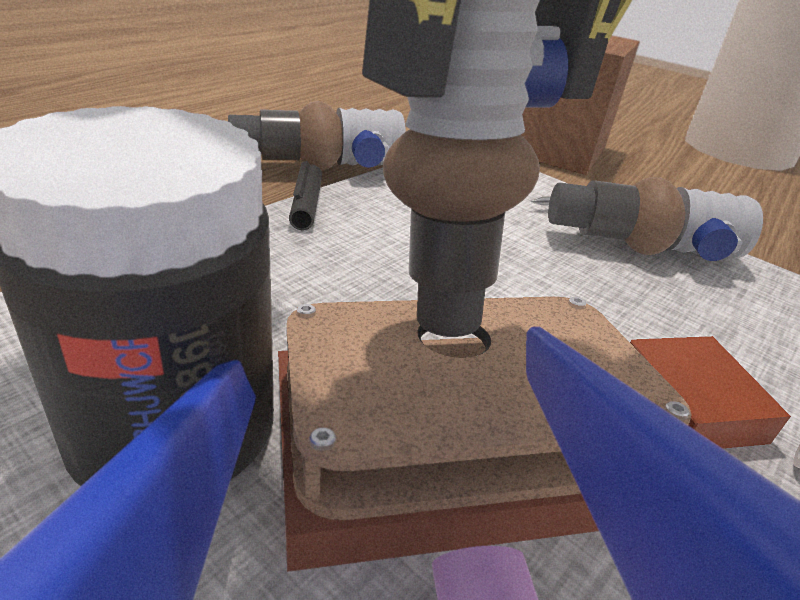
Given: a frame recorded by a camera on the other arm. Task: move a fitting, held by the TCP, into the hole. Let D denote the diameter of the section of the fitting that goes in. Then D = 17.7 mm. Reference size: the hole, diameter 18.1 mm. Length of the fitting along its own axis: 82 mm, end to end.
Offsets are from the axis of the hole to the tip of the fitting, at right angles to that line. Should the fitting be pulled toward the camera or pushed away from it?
pulled
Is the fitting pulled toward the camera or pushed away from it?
pushed
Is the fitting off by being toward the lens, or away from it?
Away from the lens, 2.1 mm.
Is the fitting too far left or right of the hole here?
left
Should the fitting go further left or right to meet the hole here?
right
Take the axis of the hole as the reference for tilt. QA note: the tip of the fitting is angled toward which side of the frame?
Right
